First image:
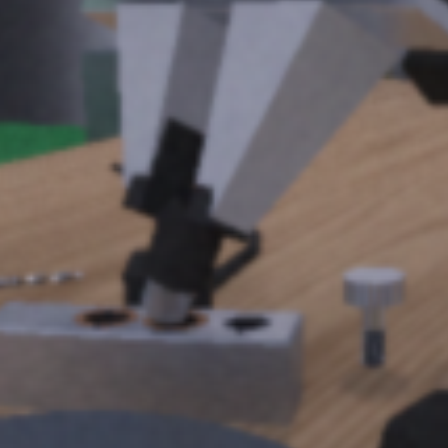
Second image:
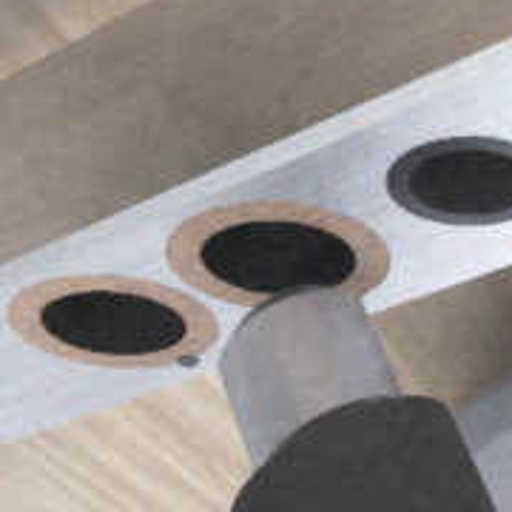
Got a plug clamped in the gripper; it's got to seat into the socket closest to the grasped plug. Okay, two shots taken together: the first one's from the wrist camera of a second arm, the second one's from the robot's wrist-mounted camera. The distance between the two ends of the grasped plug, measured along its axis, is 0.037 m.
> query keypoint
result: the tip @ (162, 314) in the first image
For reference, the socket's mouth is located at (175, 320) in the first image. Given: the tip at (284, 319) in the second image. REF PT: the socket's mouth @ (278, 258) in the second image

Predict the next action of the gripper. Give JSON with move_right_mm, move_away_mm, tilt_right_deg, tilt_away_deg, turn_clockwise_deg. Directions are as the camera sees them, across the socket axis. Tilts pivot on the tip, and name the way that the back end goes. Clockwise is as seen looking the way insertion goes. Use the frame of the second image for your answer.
{"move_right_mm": -1.0, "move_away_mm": -4.9, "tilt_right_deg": -24, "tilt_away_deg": 7, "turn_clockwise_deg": 0}
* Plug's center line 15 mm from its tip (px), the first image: (177, 270)
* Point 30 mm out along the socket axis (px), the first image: (171, 216)
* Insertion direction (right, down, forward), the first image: [0.07, 0.98, 0.19]
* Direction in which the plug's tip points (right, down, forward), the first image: [-0.21, 0.84, 0.50]
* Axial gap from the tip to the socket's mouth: 3.0 mm
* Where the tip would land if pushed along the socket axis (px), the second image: (288, 286)
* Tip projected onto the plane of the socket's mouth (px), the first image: (162, 324)
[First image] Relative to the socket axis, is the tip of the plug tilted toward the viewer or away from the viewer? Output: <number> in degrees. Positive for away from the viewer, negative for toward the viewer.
+19
